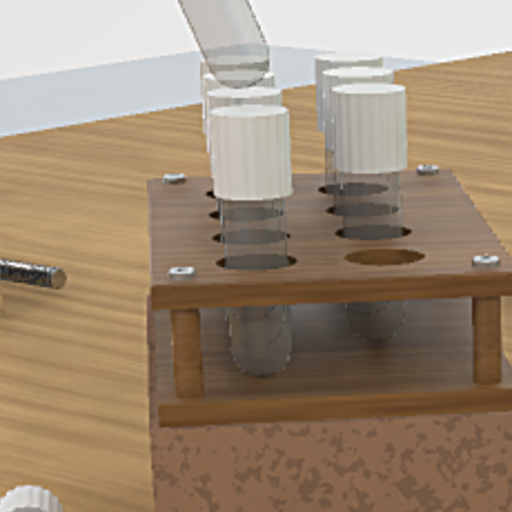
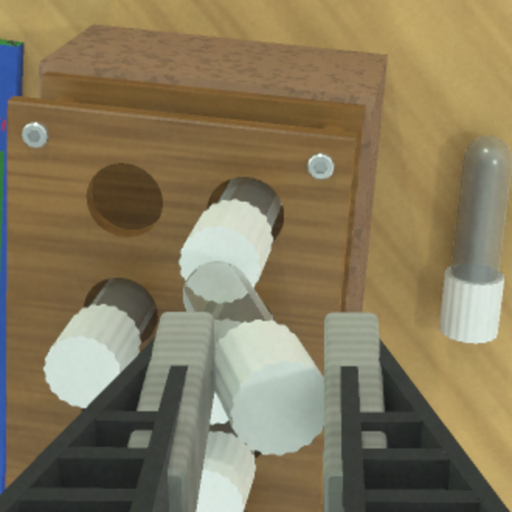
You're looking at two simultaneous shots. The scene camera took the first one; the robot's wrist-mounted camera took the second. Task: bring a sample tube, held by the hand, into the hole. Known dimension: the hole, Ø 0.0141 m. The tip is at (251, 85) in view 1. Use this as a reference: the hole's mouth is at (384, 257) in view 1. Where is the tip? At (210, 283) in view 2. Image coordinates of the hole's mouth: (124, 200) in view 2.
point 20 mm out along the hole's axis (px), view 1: (380, 141)
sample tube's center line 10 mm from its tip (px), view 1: (226, 30)
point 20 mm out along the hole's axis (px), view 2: (95, 237)
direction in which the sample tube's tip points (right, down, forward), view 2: [-0.28, -0.30, 0.91]
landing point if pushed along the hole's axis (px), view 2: (241, 222)
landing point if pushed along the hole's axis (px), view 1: (260, 259)
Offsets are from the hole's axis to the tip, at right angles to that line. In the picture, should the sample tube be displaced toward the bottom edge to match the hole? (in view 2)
No
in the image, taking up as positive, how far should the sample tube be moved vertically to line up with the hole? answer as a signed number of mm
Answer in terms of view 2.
+3 mm
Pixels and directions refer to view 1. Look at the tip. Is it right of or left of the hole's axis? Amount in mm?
left, 22 mm
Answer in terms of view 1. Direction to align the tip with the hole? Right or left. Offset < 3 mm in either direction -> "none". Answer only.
right
